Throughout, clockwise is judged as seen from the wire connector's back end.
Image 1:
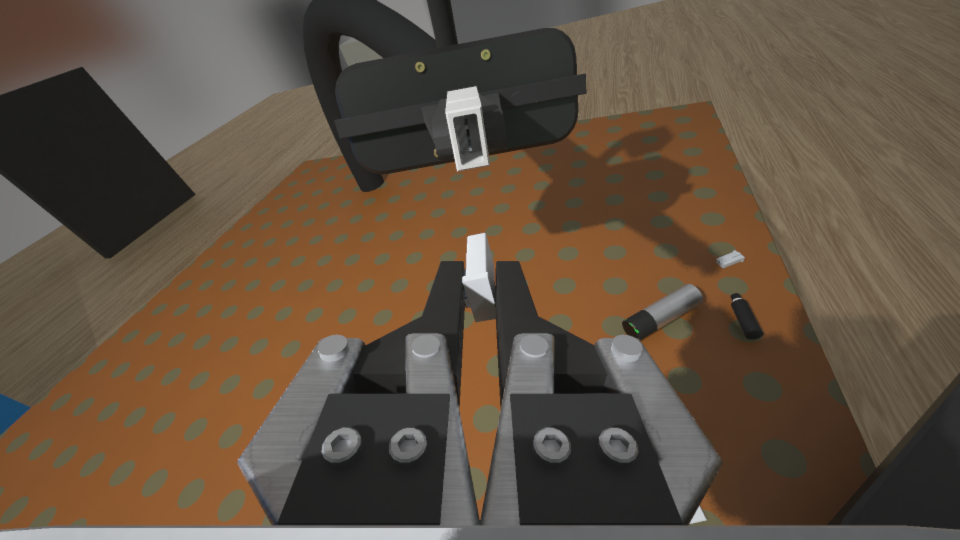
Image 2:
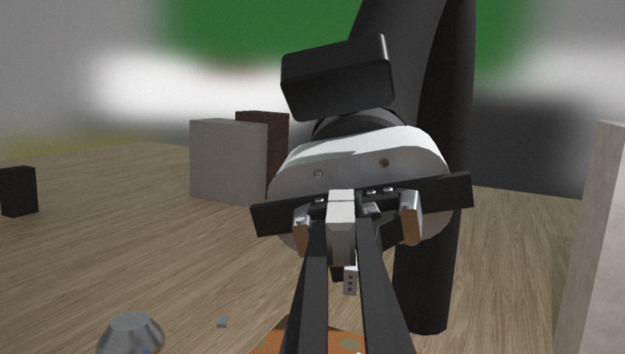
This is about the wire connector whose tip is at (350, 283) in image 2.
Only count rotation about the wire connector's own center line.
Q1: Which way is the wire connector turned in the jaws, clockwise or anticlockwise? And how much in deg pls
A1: 13 degrees anticlockwise

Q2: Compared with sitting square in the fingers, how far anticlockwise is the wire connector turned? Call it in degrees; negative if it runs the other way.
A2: 13
